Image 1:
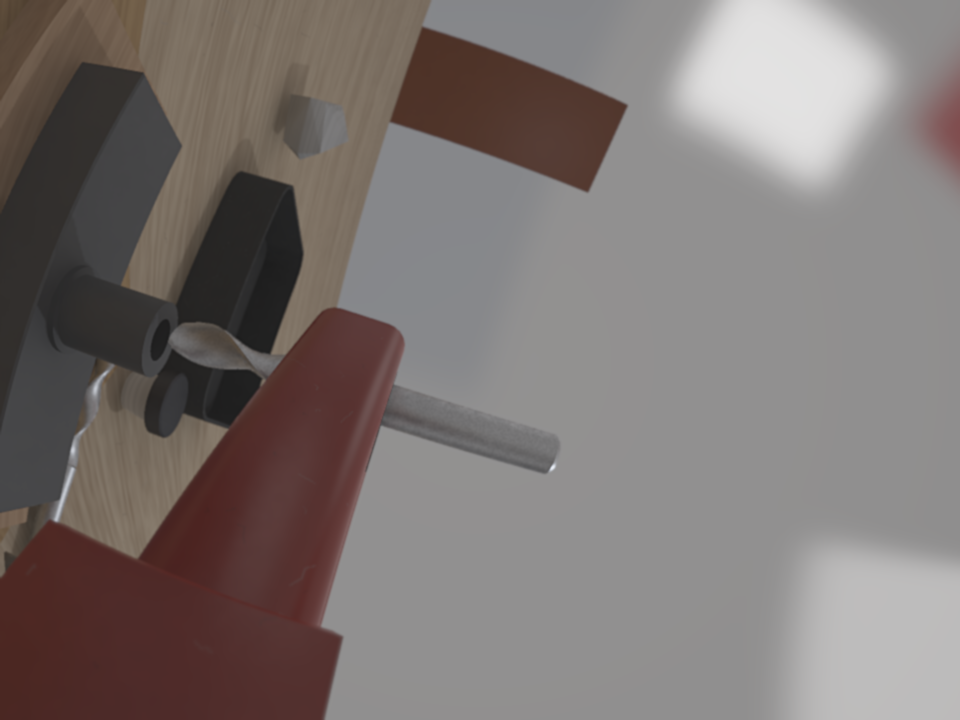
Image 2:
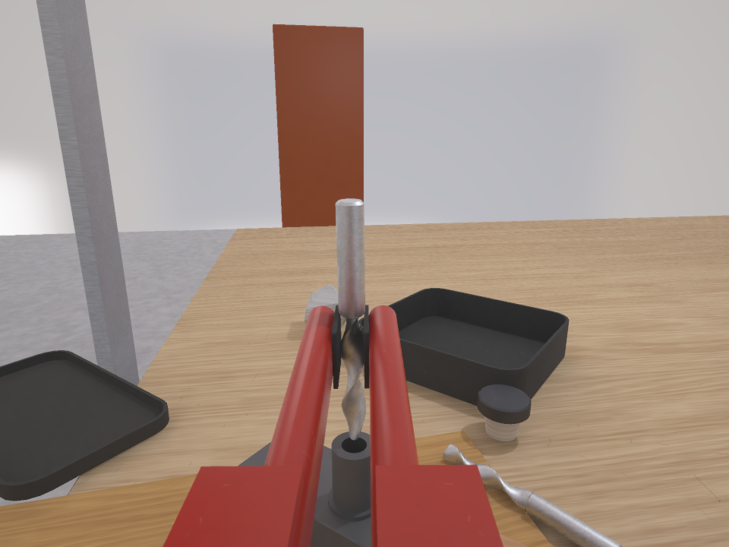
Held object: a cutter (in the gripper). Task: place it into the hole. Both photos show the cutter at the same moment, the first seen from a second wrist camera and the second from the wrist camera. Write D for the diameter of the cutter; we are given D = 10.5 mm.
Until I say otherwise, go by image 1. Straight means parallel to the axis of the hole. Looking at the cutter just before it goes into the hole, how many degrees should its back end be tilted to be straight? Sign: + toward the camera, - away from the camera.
-2.5°

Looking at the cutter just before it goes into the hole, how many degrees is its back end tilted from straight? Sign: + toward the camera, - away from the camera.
+2.5°

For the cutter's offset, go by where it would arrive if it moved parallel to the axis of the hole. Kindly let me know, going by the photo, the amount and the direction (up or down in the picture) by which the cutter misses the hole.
Up, 2.8 mm

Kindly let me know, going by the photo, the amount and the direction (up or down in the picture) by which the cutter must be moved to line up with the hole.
Down, 2.8 mm

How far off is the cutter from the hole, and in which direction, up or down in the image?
2.8 mm up

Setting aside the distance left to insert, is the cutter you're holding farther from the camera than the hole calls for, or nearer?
Farther

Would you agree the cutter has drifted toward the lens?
No
